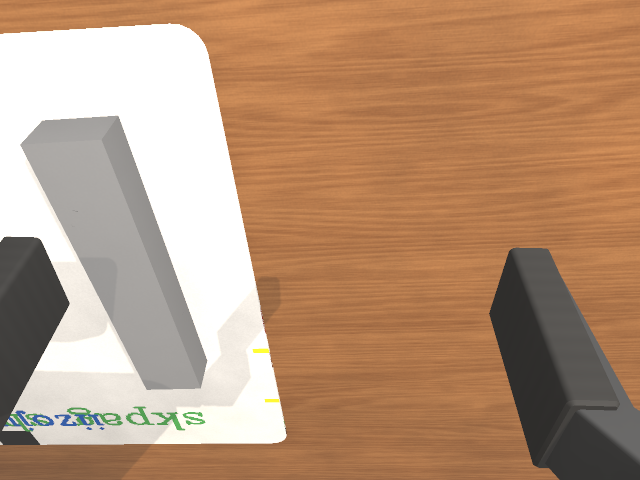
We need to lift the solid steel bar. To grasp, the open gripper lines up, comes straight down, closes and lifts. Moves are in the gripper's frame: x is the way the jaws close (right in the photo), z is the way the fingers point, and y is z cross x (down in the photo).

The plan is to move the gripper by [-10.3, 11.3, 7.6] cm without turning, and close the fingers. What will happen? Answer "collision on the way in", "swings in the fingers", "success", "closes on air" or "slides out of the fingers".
collision on the way in

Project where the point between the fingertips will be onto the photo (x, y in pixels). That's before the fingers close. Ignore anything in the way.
[74, 333]

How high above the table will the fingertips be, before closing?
0.7 cm

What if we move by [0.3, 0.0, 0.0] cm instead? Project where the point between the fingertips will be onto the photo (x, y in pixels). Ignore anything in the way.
[291, 277]

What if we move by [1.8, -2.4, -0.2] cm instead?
[386, 174]

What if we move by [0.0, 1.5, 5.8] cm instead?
[297, 172]

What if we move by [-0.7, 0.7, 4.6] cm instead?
[266, 172]

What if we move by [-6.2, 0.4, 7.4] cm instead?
[94, 108]

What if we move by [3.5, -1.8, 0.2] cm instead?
[483, 198]

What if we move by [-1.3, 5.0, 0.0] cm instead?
[235, 418]
